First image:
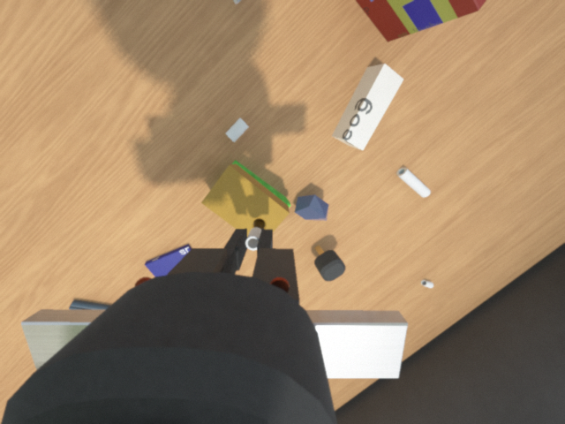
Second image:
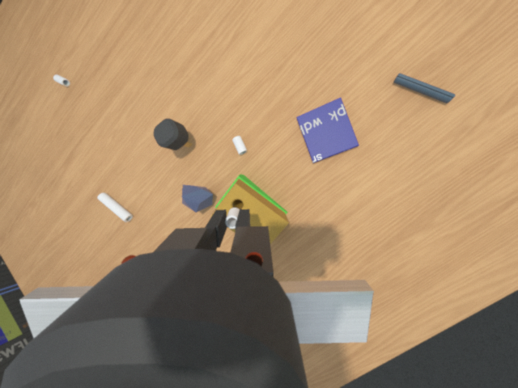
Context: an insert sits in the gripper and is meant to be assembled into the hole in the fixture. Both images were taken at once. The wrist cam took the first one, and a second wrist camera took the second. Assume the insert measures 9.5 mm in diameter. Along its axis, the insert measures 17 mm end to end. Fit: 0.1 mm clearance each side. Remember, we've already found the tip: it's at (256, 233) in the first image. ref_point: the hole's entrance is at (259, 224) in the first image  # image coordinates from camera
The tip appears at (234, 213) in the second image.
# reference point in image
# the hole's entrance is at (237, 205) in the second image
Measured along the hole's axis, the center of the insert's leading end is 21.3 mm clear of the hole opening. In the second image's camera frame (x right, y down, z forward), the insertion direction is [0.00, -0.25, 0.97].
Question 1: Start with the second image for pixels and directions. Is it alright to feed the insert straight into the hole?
Yes. It's lined up and straight, so slide it straight in.
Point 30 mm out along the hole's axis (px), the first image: (254, 238)
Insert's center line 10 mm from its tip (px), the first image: (254, 239)
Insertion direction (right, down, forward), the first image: [-0.01, -0.25, 0.97]
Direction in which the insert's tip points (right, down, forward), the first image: [0.00, -0.25, 0.97]
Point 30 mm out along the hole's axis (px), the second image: (233, 217)
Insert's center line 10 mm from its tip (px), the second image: (233, 218)
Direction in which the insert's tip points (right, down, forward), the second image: [0.00, -0.25, 0.97]
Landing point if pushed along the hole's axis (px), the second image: (237, 205)
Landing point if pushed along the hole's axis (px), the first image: (259, 224)
